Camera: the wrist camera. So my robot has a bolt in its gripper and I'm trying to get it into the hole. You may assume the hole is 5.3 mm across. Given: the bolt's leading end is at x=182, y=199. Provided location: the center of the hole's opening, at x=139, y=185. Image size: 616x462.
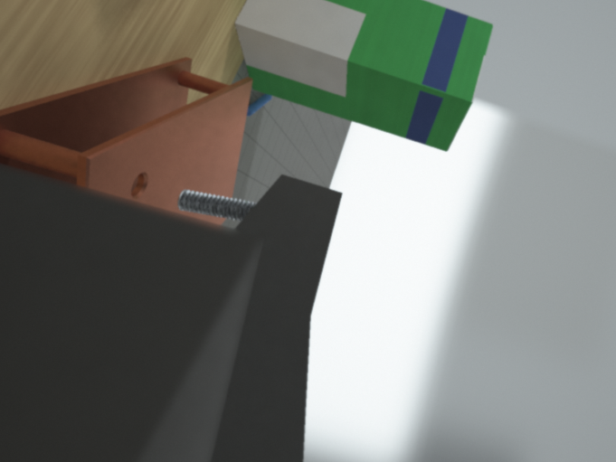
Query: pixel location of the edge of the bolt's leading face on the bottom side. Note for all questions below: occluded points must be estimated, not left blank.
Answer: x=179, y=210
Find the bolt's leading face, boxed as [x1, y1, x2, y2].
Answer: [176, 189, 188, 210]
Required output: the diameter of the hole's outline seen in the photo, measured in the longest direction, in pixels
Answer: 24 px
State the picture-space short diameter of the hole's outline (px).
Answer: 11 px
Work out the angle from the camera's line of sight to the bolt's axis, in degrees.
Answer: 65 degrees
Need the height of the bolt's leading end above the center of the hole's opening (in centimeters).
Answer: 1.05 cm
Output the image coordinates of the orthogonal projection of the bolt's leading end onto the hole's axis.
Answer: x=185, y=199
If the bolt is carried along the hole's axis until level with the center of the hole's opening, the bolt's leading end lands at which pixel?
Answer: x=136, y=185
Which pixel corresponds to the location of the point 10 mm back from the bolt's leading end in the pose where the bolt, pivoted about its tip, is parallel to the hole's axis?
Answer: x=226, y=212
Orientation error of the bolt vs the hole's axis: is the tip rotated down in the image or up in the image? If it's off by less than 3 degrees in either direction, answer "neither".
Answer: down
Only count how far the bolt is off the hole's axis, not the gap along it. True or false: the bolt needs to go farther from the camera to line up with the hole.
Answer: True
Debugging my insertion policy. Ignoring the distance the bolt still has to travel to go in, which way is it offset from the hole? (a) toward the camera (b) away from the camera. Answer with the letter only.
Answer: a
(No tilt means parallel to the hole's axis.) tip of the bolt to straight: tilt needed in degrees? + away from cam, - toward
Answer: -5°
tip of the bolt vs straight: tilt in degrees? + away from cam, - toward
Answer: +5°
